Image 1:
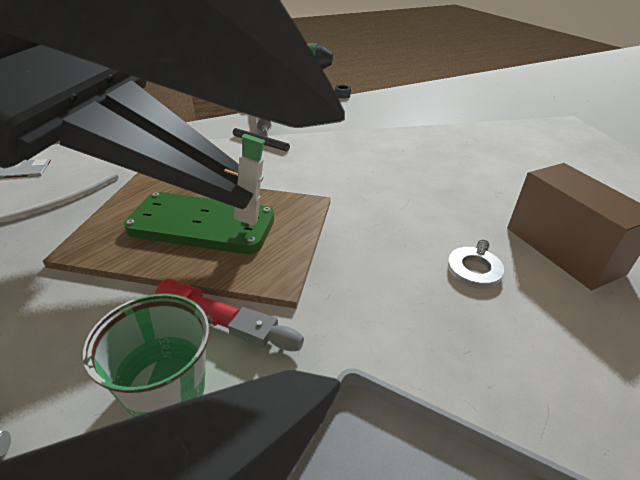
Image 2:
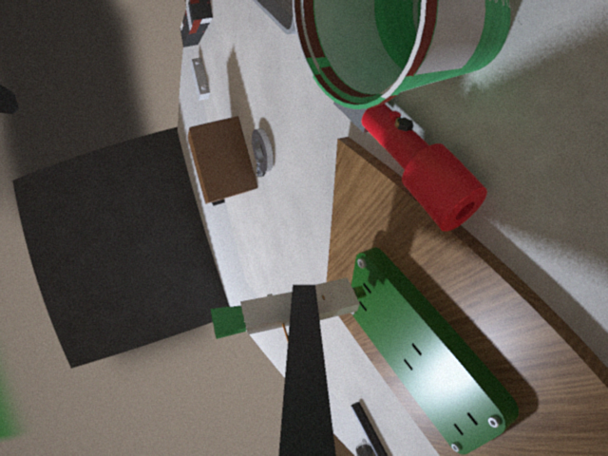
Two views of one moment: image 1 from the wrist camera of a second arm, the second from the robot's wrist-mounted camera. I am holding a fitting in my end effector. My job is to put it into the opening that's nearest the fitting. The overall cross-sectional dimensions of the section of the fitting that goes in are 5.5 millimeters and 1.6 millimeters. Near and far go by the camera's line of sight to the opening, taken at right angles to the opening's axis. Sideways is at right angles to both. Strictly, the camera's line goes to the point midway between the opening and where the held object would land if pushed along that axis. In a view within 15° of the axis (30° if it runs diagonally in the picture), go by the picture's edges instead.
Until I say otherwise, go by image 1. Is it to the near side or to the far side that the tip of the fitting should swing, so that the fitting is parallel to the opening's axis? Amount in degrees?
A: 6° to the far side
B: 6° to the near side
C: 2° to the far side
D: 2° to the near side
B
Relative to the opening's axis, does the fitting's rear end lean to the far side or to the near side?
near side
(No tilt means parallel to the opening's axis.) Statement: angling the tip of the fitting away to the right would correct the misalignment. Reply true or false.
true
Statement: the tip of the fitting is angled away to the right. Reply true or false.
false
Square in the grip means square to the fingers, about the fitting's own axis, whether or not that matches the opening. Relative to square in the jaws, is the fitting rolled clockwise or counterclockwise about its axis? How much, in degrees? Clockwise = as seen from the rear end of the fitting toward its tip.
Hard to tell from this view: somewhere between 23° clockwise and 5° counterclockwise. A closer look or another angle would help.
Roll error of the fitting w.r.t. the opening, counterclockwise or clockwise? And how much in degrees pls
Can't tell exactly from this view: somewhere between 28° clockwise and 0°. A closer look or another angle would help.
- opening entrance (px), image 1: x=248, y=228
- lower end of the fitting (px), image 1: x=245, y=226
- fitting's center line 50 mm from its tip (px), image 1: x=251, y=162
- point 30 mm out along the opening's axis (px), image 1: x=244, y=190
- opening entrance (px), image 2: x=367, y=288
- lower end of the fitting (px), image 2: x=363, y=291
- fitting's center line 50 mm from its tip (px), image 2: x=251, y=316
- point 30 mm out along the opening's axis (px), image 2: x=307, y=314
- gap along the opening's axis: 2.9 mm
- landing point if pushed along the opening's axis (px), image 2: x=369, y=288
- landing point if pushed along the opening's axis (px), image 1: x=245, y=229
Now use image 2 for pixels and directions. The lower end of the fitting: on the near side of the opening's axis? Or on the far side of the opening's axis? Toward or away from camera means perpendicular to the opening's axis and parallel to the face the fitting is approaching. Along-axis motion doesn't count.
near side
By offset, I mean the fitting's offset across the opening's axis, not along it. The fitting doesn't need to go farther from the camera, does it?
Yes, it does.
